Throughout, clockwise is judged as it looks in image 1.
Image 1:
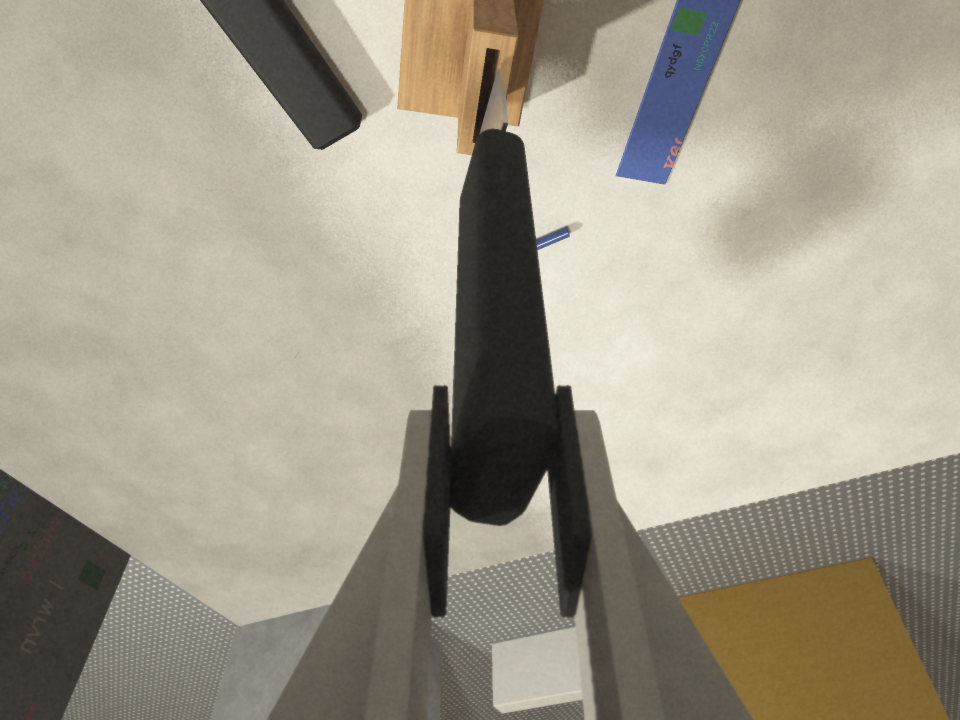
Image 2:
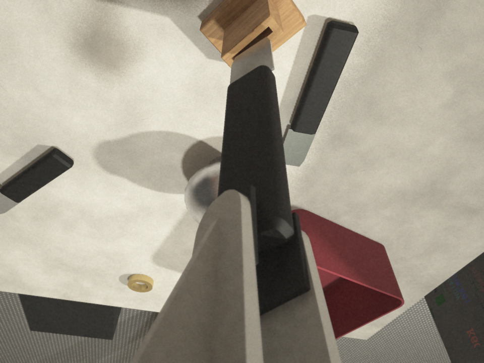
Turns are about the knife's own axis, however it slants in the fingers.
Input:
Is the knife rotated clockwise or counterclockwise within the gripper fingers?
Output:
Clockwise
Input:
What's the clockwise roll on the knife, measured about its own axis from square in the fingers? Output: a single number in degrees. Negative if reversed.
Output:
+15
